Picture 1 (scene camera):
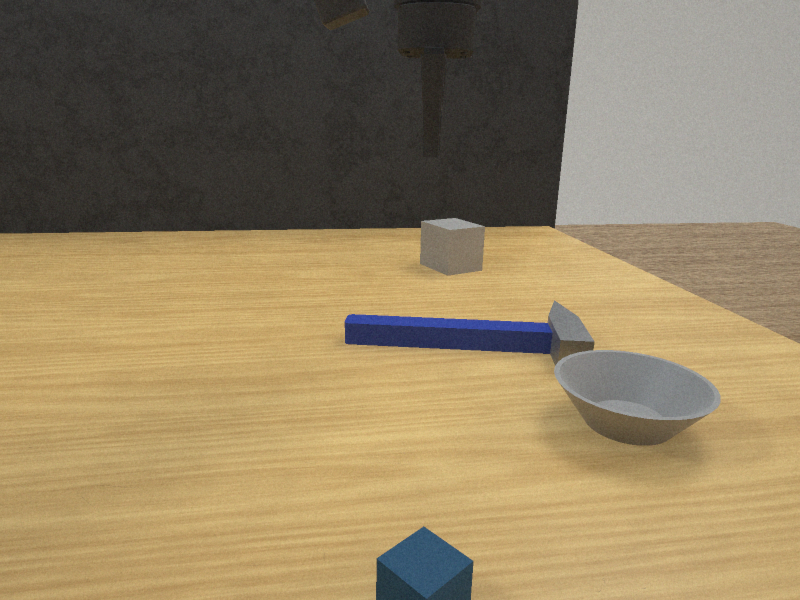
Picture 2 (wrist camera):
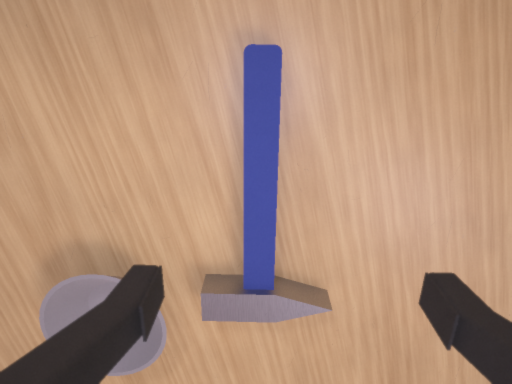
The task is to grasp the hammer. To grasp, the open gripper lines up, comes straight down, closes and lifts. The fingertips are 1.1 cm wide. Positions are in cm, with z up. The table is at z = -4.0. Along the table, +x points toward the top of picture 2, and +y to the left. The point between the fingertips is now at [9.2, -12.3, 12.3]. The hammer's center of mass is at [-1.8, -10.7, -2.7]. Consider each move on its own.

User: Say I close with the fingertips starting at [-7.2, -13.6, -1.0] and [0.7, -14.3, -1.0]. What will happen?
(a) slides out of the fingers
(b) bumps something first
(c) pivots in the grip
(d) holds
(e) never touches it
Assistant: e

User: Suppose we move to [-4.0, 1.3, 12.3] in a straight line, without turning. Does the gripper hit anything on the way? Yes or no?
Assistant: No

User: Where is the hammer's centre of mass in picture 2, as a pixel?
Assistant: [254, 286]

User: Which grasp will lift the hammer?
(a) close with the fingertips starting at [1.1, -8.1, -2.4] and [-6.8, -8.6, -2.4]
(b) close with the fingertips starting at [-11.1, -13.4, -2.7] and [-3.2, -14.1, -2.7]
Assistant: (a)

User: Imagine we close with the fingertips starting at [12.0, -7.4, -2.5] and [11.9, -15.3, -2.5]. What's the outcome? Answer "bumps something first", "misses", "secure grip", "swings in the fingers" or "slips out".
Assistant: swings in the fingers

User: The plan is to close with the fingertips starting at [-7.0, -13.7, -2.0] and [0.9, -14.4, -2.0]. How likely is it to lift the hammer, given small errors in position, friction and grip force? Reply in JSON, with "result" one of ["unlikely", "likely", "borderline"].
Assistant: {"result": "borderline"}

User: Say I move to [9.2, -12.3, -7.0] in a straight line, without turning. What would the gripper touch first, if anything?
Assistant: The table

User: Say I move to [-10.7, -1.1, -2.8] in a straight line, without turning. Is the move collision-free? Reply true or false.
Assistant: false

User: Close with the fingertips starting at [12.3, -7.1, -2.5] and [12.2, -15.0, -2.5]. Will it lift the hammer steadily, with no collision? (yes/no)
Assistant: no
